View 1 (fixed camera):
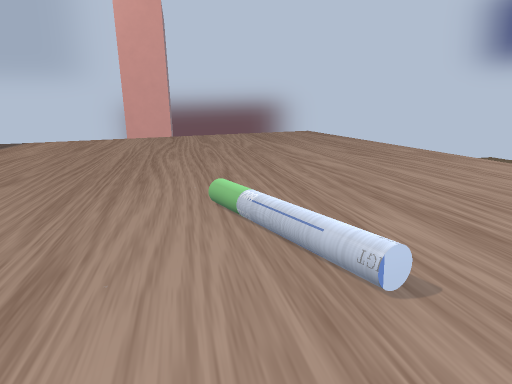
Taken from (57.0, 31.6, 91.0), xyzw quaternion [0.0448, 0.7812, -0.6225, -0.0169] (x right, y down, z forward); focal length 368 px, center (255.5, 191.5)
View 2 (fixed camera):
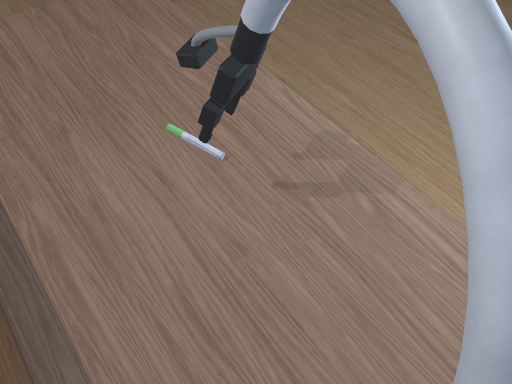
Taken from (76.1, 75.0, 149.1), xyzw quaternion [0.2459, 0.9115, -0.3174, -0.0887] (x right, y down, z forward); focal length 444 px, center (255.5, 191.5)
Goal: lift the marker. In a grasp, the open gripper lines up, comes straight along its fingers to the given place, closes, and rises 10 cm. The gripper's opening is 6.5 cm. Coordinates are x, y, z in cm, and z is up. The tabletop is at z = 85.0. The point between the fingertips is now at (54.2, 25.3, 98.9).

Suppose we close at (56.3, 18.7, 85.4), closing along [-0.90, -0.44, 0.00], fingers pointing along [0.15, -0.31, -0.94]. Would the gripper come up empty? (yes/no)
yes
